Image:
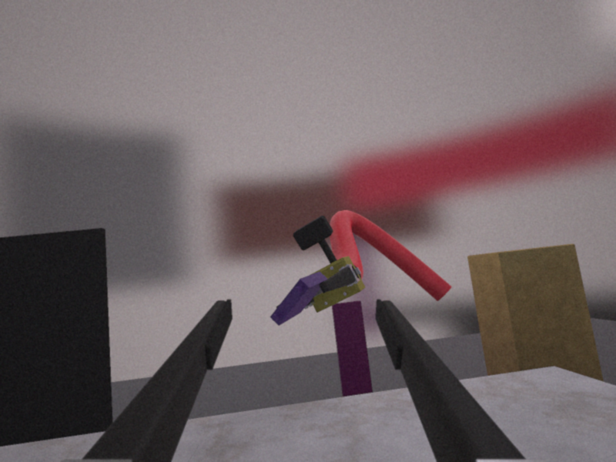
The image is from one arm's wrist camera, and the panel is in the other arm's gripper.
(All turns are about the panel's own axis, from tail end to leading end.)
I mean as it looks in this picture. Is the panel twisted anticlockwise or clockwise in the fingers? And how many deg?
Anticlockwise, 22°
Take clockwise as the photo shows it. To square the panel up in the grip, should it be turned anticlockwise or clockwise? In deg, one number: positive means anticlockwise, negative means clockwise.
-22
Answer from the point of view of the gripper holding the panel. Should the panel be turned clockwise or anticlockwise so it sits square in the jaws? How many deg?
Anticlockwise, 22°
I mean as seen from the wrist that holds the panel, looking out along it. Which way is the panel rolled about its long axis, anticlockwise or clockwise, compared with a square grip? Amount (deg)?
Clockwise, 22°
